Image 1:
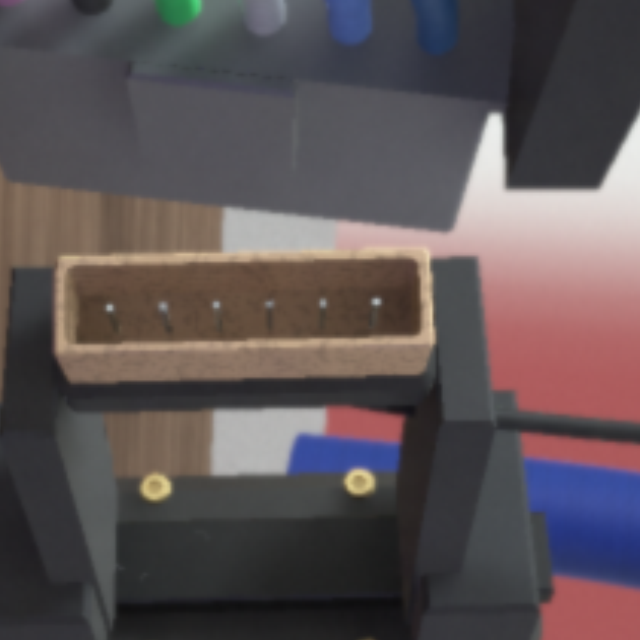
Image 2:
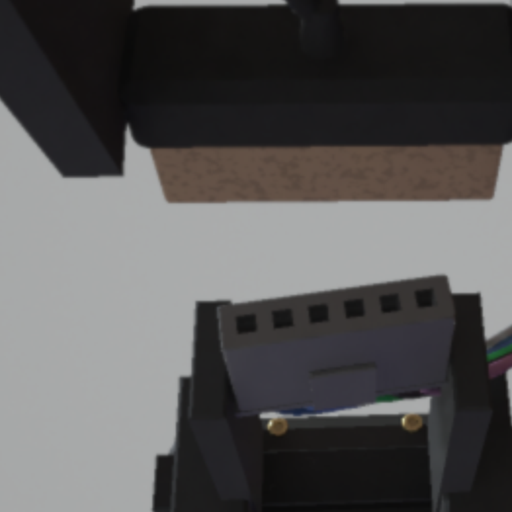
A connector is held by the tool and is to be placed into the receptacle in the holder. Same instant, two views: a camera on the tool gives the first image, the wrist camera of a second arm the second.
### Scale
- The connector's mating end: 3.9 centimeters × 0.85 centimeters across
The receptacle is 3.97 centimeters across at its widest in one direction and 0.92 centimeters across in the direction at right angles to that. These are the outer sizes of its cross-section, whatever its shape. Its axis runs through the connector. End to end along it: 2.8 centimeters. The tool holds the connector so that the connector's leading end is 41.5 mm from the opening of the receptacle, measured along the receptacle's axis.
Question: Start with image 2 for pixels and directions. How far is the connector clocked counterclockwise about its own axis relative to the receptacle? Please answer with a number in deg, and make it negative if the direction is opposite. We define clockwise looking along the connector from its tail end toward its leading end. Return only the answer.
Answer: -8
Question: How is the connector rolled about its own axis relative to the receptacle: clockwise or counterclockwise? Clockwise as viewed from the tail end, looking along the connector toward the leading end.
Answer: Clockwise
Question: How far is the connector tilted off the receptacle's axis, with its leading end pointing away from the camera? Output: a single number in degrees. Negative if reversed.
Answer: 0
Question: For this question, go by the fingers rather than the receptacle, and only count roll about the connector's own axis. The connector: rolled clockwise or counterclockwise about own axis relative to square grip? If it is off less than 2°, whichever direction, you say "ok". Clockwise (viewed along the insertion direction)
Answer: Clockwise
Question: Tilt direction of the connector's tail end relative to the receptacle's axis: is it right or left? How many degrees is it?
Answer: 0°
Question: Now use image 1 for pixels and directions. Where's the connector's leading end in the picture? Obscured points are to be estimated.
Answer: (233, 162)
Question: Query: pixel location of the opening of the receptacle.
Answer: (242, 300)
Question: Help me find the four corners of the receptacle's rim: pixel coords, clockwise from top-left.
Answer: (64, 265), (418, 257), (423, 336), (63, 345)
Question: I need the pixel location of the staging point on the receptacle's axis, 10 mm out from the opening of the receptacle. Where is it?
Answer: (240, 273)
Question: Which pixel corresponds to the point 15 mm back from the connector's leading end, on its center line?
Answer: (227, 91)
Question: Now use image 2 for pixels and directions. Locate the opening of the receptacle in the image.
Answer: (330, 166)
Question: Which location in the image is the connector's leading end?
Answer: (336, 310)
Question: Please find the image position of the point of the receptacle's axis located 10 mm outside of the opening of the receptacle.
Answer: (332, 207)
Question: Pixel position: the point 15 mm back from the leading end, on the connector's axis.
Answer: (339, 349)
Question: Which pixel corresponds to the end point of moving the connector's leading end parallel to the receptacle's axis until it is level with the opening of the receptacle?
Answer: (328, 166)
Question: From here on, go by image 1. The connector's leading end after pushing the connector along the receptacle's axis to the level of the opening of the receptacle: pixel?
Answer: (244, 300)
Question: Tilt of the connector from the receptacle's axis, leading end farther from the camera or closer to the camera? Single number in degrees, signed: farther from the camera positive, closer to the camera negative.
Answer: 0
